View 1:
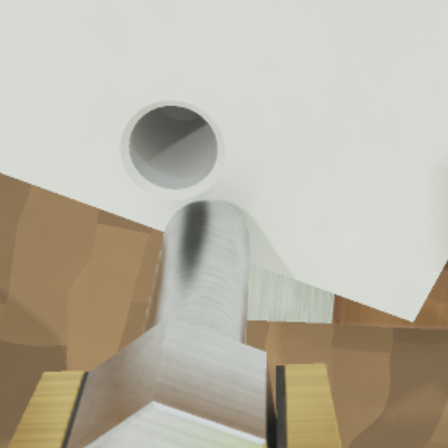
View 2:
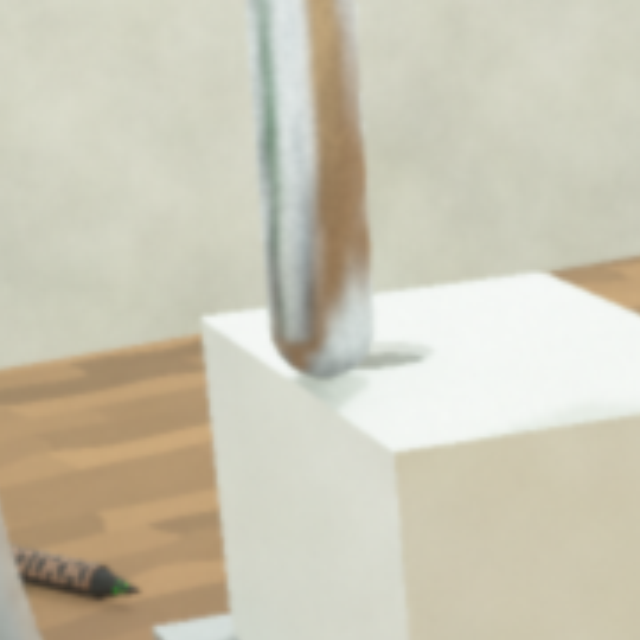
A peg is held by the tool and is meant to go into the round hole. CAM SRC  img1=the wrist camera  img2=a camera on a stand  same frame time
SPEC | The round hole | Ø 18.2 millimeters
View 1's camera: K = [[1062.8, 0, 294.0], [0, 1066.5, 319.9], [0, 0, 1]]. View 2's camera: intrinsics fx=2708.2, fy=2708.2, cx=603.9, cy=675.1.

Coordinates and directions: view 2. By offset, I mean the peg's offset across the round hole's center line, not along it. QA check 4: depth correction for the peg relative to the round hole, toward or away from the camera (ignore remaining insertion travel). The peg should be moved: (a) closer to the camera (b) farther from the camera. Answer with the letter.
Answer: b
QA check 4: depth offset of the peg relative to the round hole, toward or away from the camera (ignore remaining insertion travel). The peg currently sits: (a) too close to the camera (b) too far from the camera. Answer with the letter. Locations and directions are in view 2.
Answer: a
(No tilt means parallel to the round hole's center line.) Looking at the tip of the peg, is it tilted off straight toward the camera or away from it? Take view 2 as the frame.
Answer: Toward
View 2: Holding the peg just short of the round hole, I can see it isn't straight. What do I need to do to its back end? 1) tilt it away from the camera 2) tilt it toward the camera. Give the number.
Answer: 2
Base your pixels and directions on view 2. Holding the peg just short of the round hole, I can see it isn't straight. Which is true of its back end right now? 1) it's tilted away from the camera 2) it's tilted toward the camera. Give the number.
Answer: 1
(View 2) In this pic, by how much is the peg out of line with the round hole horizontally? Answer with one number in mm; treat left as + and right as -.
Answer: +8.6 mm
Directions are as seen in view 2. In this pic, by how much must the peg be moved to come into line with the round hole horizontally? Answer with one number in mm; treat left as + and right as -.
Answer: -8.6 mm
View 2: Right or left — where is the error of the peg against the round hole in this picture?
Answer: Left
